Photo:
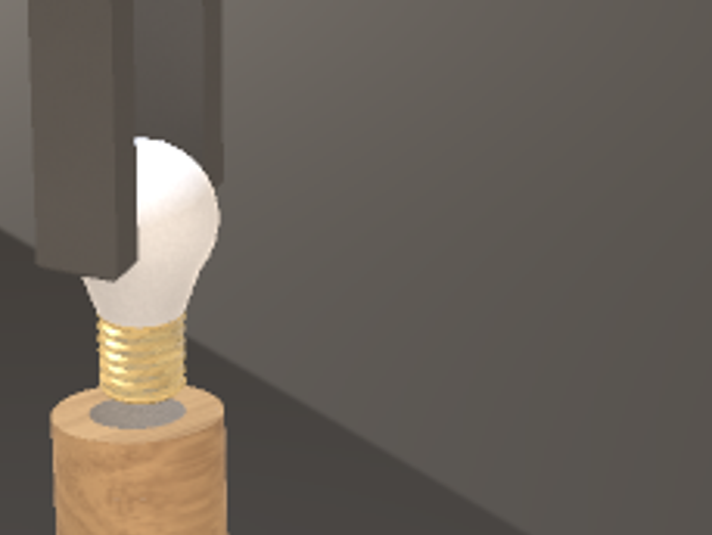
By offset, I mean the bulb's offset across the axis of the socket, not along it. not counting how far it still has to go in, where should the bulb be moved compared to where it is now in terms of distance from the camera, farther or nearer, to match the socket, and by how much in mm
nearer, 4.5 mm
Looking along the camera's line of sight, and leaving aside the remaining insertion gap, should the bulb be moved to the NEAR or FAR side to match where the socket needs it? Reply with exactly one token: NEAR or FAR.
NEAR
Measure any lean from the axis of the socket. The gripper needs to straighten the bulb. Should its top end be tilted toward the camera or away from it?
away
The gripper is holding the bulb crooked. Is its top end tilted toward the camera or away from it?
toward
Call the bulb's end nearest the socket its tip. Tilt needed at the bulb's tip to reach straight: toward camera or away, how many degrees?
Toward, 8°
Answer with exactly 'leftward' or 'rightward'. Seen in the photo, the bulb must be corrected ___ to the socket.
leftward
